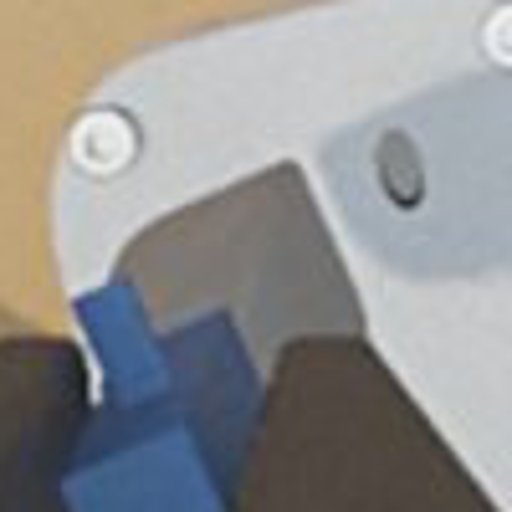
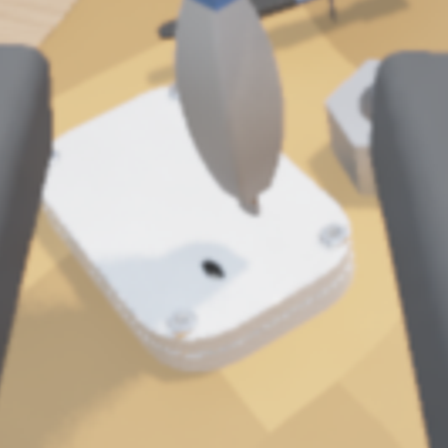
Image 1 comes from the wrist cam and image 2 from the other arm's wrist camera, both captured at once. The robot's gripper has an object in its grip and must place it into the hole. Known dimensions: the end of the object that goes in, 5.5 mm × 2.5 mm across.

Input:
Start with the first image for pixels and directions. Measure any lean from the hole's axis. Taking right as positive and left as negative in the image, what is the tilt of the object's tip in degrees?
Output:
2°
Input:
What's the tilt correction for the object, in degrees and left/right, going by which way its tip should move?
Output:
2° left
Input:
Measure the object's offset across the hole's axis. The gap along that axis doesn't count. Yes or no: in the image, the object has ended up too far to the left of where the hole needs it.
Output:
Yes
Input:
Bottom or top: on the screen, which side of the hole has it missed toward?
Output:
bottom
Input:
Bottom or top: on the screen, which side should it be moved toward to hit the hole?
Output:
top
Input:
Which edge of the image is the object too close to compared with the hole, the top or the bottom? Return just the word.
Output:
bottom
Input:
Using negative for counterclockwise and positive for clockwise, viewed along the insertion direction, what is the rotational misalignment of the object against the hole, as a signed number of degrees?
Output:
-10°
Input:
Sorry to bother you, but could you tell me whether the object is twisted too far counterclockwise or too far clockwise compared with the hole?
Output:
Counterclockwise
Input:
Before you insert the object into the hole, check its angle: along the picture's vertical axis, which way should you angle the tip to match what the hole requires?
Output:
Down
